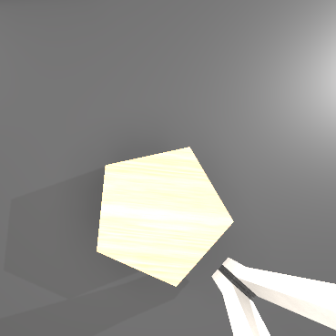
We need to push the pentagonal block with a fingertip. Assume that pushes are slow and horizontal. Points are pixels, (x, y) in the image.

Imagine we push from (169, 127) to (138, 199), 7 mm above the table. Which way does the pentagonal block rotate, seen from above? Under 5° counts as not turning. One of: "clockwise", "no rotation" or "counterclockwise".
counterclockwise

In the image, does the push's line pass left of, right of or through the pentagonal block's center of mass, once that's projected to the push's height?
Left of it

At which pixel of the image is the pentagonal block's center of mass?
(155, 208)

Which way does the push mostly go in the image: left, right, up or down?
down
